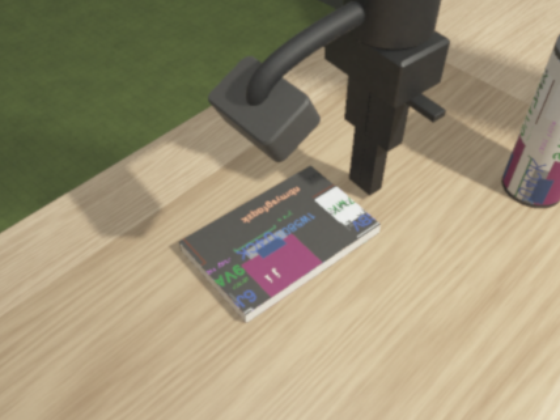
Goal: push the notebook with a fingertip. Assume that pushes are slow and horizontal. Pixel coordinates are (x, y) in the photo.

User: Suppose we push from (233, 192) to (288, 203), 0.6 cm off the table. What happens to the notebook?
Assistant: It slides, and turns clockwise by about 20° (seen from above).
